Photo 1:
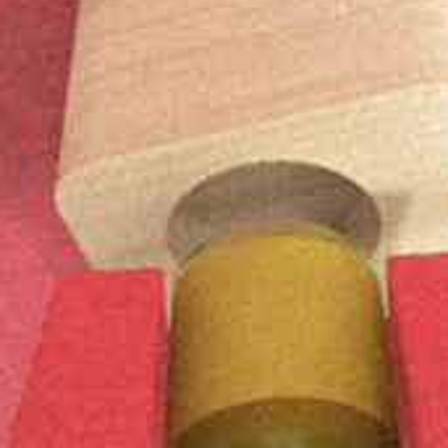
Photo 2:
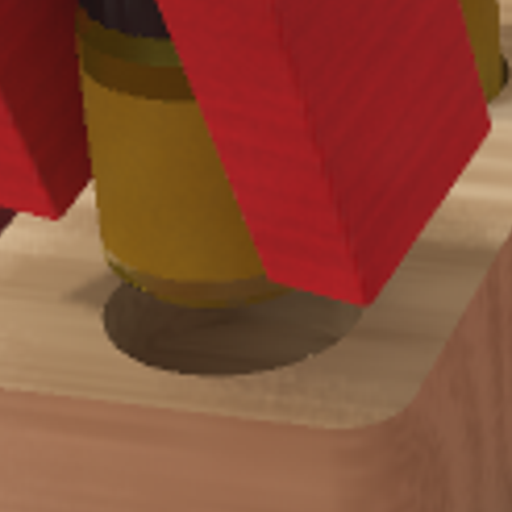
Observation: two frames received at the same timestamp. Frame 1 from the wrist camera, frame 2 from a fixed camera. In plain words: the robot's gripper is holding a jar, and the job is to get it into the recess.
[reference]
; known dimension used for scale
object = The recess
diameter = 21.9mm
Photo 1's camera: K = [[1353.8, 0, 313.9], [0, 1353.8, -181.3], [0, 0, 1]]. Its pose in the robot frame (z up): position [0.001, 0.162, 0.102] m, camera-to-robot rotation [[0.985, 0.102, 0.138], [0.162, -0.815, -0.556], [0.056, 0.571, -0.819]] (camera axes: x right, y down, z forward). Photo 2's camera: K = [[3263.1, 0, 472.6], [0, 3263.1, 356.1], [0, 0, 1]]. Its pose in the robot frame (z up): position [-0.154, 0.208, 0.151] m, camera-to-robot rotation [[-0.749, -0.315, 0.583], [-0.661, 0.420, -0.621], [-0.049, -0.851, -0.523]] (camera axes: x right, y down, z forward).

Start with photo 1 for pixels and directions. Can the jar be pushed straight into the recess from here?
Yes. It's lined up and straight, so slide it straight in.
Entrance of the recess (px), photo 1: (274, 233)
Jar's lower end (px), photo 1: (275, 272)
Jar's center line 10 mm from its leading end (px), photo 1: (279, 364)
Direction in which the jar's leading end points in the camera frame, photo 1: [-0.06, -0.57, 0.82]
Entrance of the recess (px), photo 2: (233, 306)
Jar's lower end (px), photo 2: (228, 257)
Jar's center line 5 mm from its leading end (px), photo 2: (222, 204)
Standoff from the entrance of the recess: 0.47 cm
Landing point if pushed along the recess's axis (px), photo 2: (233, 307)
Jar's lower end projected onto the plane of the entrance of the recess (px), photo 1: (274, 233)
